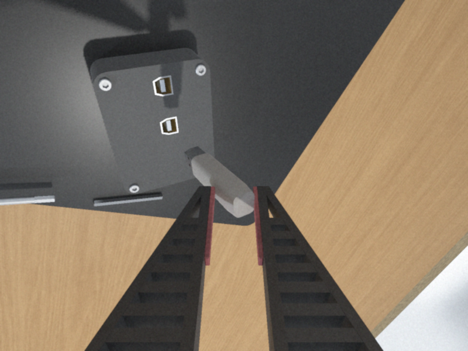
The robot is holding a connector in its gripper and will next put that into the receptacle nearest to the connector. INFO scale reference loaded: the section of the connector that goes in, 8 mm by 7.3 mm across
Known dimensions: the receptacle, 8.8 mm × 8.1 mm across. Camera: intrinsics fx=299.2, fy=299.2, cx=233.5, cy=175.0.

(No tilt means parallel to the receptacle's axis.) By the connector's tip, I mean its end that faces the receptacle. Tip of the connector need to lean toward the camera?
Yes

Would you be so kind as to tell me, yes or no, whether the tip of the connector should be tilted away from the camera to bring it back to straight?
No

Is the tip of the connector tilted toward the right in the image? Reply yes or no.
no

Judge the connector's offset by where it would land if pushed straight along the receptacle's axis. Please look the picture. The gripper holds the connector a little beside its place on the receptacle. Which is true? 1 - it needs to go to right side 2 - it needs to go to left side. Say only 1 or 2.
2

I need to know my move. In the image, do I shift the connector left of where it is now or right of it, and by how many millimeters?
Left of it, 2.6 mm

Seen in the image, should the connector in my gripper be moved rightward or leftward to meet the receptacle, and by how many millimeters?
Leftward, 2.6 mm
